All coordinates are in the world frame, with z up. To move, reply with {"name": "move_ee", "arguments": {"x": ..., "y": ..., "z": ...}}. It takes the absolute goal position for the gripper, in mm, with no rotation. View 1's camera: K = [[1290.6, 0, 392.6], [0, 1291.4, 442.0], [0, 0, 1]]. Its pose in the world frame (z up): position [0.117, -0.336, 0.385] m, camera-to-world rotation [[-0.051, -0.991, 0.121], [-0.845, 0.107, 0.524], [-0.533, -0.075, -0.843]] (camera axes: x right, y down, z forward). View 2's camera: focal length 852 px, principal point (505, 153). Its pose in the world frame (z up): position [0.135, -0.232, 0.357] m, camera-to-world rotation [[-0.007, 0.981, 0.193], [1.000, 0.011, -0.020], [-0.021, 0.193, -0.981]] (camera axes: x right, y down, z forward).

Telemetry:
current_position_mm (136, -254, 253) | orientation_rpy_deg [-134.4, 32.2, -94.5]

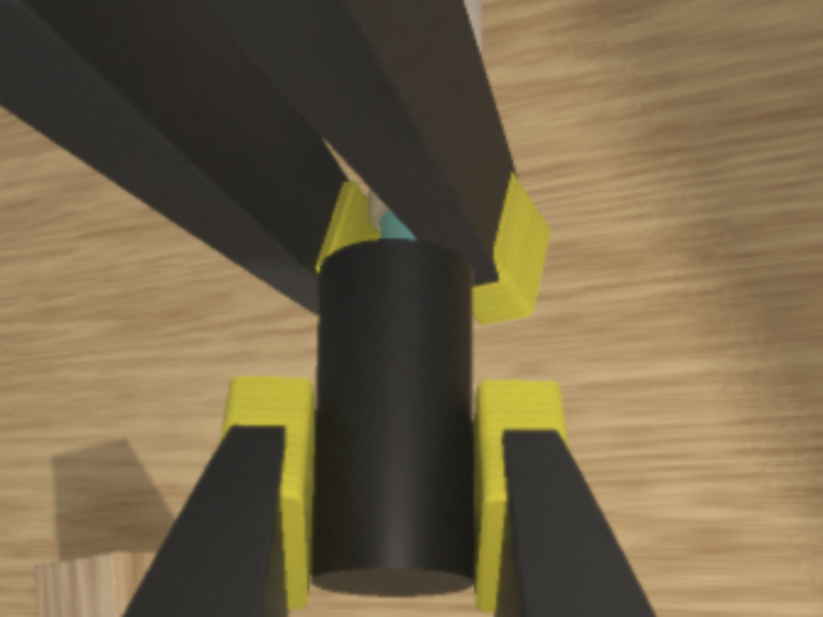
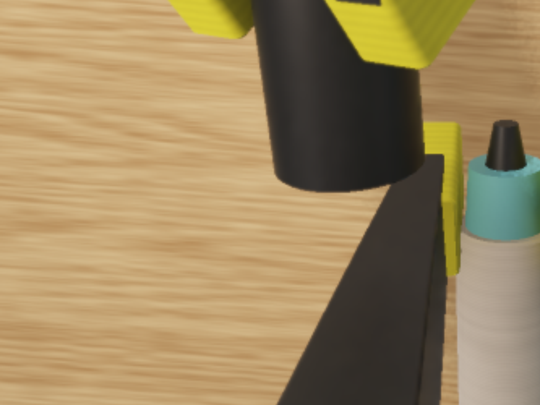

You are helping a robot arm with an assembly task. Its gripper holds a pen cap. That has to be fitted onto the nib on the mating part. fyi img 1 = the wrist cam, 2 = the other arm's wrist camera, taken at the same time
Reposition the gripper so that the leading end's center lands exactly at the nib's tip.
{"name": "move_ee", "arguments": {"x": 137, "y": -235, "z": 214}}
